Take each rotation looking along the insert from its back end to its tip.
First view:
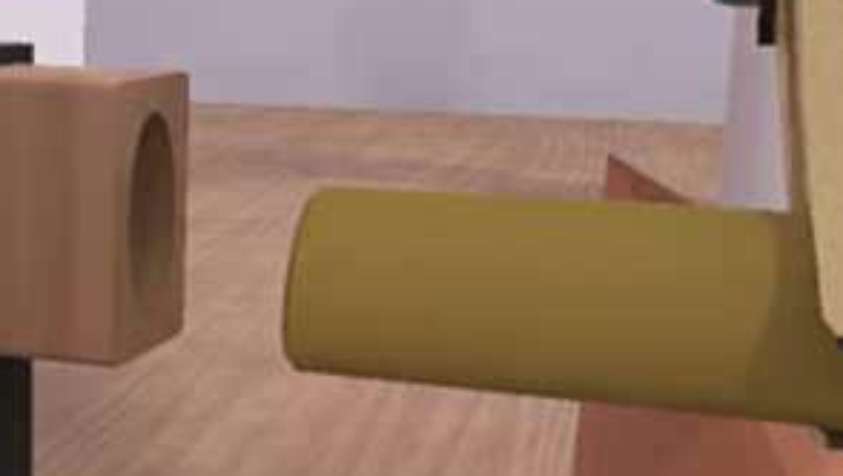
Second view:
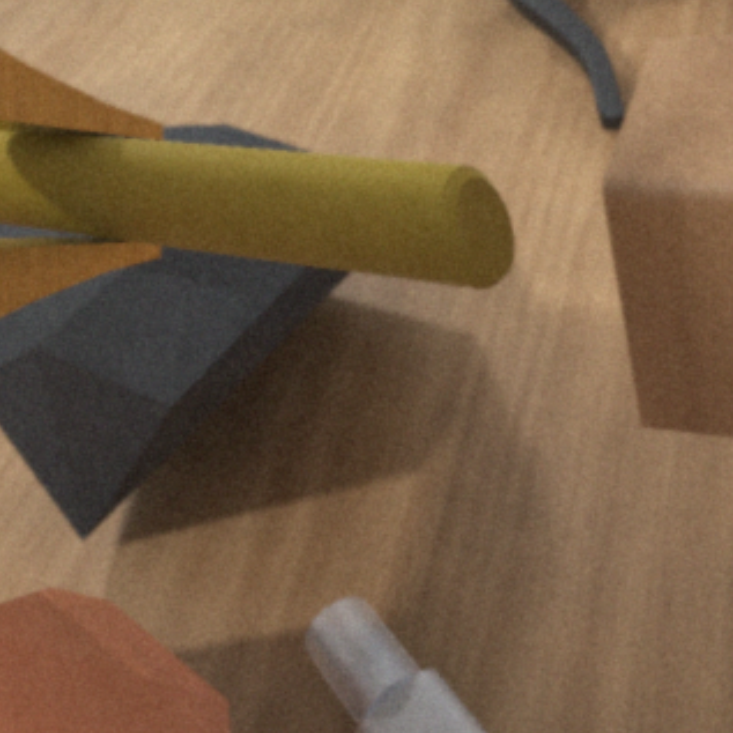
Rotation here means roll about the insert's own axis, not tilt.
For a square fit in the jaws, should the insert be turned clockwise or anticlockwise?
clockwise
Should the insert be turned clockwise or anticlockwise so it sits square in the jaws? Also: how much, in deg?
clockwise, 25°
